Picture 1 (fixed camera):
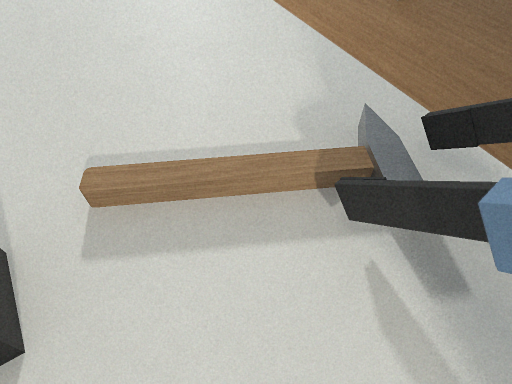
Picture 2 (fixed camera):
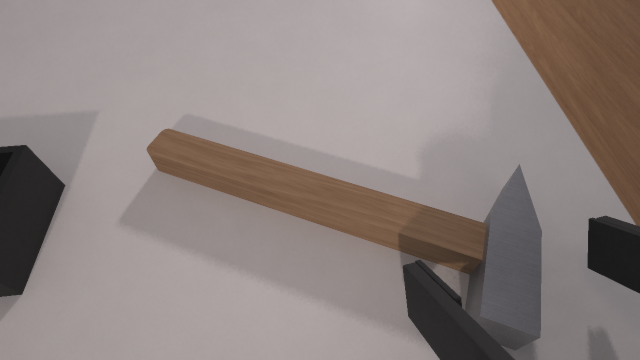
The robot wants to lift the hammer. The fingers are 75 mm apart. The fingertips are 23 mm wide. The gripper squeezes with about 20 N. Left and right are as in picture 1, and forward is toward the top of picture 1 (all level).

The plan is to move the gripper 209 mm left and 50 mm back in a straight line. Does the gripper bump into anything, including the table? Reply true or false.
true
